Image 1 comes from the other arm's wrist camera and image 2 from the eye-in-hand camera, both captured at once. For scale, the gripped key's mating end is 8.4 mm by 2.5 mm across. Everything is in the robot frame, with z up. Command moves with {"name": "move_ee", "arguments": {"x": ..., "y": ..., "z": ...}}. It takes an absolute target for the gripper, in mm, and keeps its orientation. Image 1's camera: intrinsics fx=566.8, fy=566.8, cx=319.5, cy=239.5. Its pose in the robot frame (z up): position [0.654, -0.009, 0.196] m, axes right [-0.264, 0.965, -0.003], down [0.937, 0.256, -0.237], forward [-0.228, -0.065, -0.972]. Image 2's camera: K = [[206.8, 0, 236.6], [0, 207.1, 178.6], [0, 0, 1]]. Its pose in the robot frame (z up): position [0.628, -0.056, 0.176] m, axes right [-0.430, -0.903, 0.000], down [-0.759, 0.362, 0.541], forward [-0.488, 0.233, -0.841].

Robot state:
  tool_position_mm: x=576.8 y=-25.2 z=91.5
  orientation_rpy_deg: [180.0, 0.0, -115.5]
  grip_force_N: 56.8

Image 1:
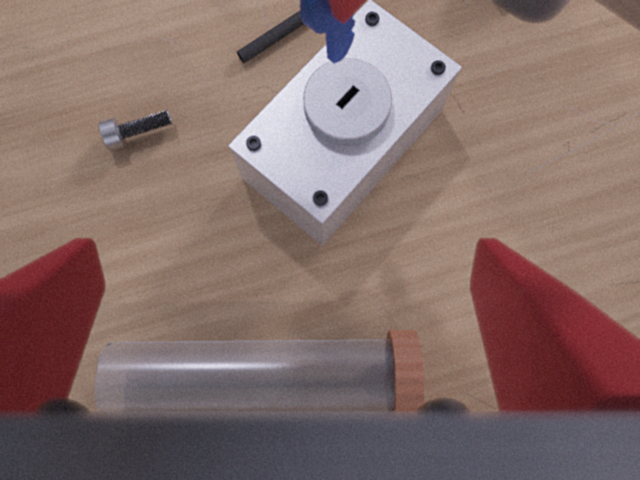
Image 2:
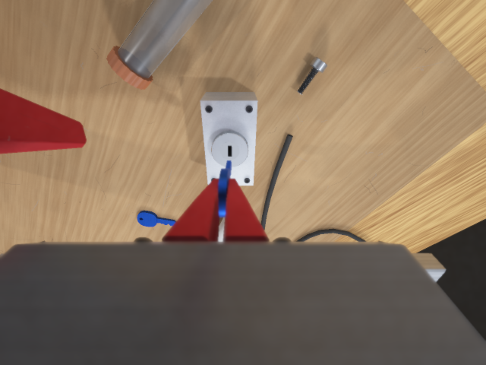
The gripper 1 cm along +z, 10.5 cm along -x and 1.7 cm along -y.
{"name": "move_ee", "arguments": {"x": 471.8, "y": -42.2, "z": 101.5}}
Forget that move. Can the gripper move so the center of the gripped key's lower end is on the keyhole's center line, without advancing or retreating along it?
{"name": "move_ee", "arguments": {"x": 573.6, "y": -22.9, "z": 91.5}}
